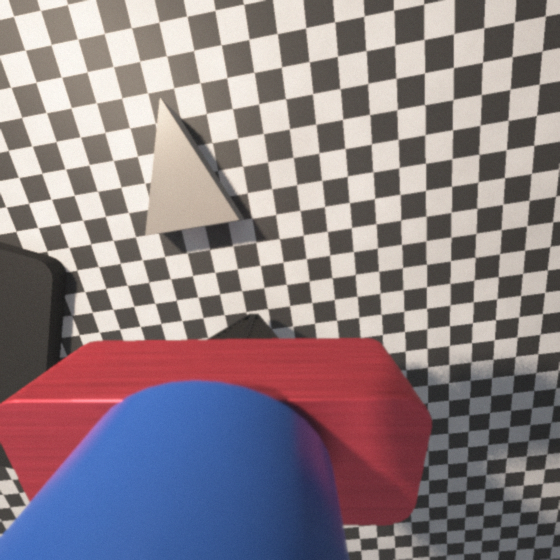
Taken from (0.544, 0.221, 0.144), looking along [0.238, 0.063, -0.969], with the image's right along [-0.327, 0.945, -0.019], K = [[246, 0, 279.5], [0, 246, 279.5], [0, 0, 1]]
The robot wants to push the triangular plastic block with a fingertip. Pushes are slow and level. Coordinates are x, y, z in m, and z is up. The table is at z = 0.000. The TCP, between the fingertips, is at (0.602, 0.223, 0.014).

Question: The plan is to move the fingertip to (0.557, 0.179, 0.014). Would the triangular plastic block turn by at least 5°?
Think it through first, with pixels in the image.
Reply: The push goes from (254, 317) to (200, 214).
In the image, it goes mostly up.
The center of mass is at (188, 189).
The push's line passes through the center of mass.
Pushing up, through the center of mass, slides it with almost no turn.
Answer: No

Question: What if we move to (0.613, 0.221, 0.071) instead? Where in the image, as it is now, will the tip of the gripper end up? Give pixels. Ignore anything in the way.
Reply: (220, 406)

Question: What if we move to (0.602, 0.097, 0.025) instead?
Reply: (8, 247)
